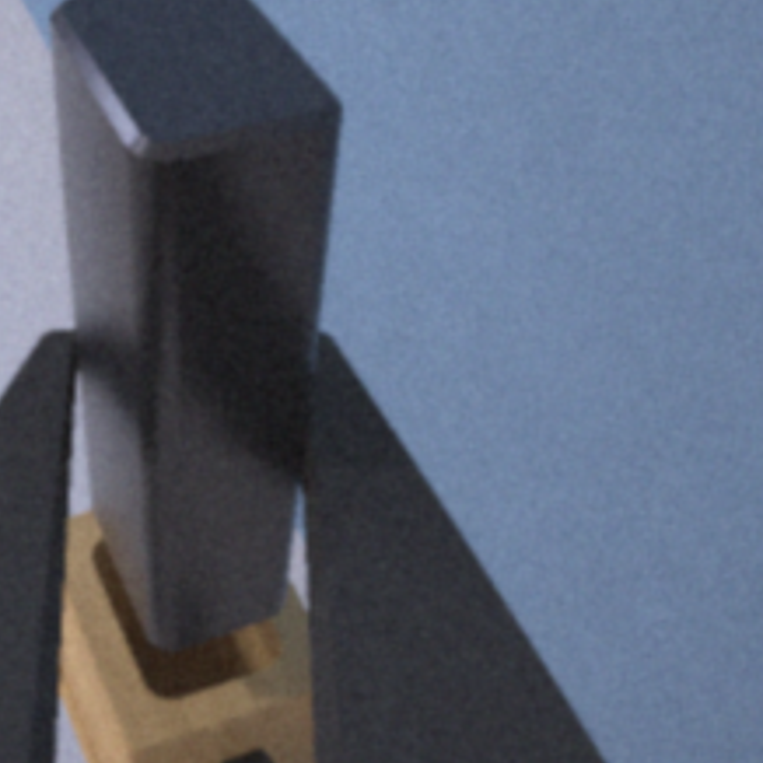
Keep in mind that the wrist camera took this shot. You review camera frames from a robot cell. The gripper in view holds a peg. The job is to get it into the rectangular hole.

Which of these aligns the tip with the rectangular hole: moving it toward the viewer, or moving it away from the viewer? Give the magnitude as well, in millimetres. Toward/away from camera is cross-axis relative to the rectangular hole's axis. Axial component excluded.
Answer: Toward, 0.1 mm
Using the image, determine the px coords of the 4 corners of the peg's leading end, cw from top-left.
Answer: (94, 500), (208, 465), (283, 610), (161, 652)
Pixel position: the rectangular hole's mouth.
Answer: (184, 599)
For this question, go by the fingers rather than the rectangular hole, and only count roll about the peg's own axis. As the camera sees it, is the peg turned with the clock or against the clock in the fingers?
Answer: against
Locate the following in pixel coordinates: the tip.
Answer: (185, 554)
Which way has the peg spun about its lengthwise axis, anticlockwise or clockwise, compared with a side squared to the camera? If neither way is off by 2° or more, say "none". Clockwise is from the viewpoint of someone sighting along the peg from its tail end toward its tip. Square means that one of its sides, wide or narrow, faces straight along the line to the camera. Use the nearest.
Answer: Anticlockwise
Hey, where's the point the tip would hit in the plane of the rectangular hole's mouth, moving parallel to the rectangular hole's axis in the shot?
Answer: (185, 599)
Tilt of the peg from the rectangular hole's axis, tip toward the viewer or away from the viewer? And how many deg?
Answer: 0°
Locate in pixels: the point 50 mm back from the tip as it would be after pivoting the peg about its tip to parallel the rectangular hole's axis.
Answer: (192, 188)
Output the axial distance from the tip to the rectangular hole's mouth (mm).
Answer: 9.1 mm
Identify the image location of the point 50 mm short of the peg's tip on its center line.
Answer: (187, 187)
